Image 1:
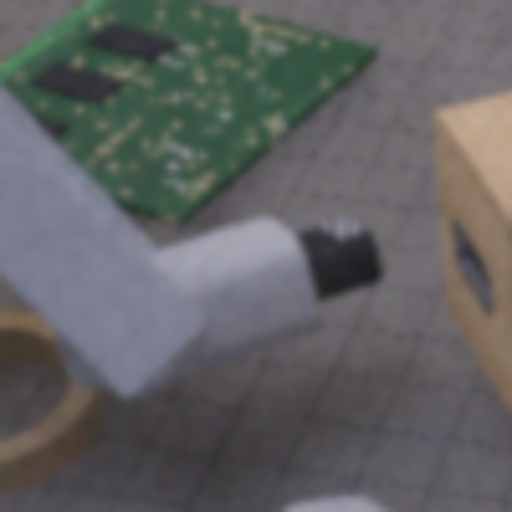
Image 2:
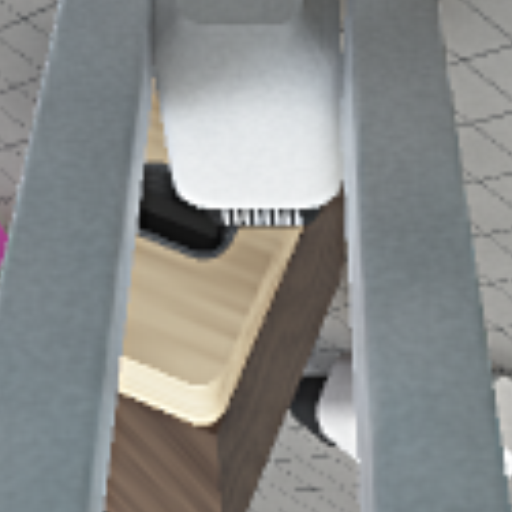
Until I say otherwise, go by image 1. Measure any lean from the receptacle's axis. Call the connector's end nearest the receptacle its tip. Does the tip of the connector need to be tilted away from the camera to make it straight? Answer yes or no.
no
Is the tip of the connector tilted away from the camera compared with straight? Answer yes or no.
yes
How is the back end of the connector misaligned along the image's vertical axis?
Tilted down
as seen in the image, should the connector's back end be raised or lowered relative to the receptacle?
it should be raised.
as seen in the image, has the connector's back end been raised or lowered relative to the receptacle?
it's been lowered.
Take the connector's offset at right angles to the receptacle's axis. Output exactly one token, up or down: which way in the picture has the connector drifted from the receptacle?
up
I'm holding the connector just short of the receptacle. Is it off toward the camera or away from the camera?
It's off away from the camera.
